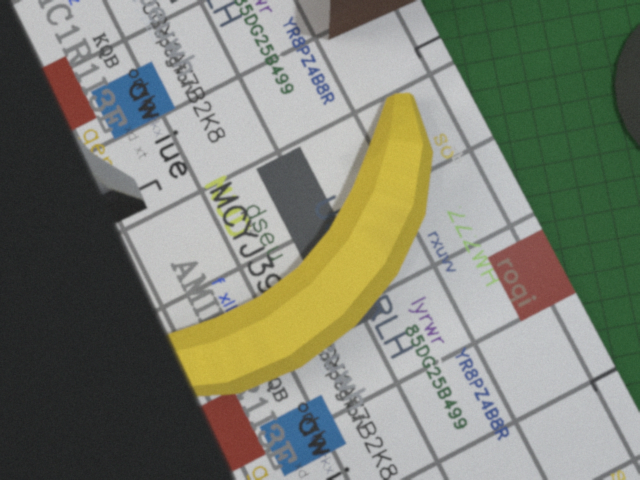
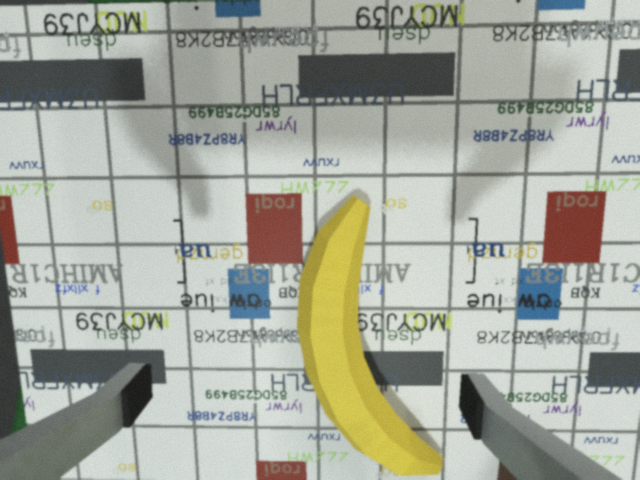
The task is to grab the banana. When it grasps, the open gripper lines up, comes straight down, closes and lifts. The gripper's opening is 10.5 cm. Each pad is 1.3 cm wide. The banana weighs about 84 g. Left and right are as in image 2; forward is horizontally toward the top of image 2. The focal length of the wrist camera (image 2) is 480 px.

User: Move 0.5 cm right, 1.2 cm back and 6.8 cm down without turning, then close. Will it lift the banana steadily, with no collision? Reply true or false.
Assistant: false
